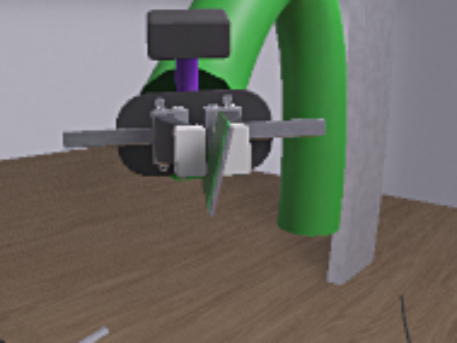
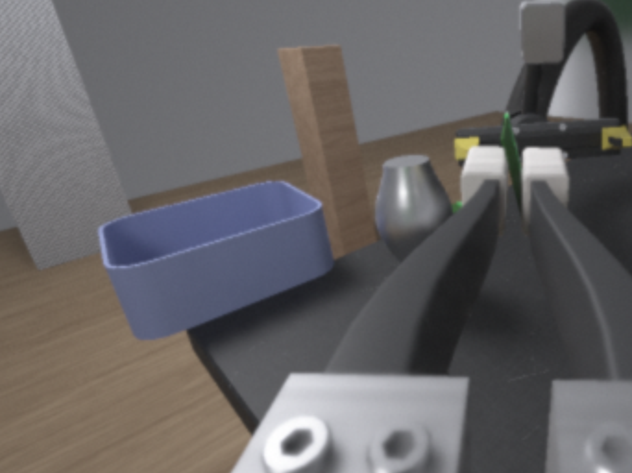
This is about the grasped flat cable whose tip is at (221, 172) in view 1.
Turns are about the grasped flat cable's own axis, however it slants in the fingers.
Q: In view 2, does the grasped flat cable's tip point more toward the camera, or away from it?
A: Away
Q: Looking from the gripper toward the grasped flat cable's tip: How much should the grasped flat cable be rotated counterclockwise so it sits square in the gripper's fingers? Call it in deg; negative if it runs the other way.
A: -15.0
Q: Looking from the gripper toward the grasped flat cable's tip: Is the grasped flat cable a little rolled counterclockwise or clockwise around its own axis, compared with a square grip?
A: Counterclockwise
